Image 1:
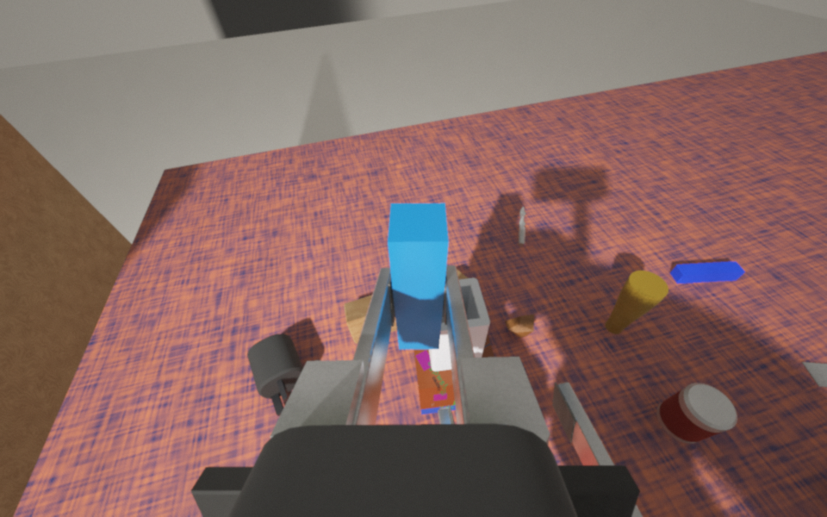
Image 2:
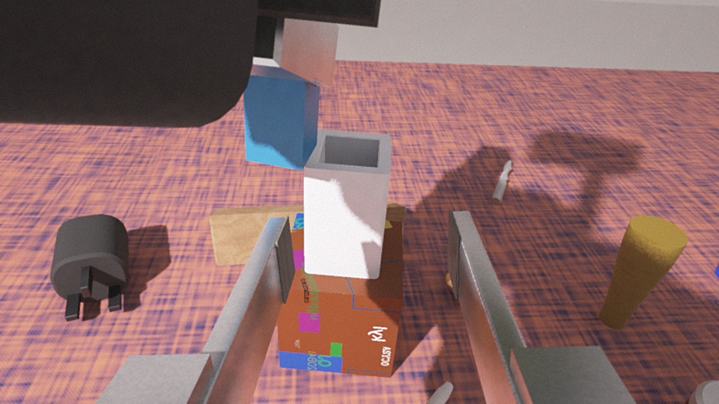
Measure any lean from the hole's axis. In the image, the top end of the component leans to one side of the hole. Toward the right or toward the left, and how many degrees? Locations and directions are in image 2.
Toward the right, 2°
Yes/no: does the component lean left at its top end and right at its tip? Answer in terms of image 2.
no
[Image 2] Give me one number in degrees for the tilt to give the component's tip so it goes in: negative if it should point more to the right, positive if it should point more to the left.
-2°
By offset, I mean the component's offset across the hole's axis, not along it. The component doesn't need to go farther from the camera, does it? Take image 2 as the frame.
Yes, it does.
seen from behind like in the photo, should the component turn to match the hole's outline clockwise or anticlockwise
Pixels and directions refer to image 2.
anticlockwise
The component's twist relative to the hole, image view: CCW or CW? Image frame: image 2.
CW
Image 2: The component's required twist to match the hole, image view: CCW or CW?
CCW
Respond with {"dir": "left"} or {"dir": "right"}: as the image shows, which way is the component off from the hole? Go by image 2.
{"dir": "left"}
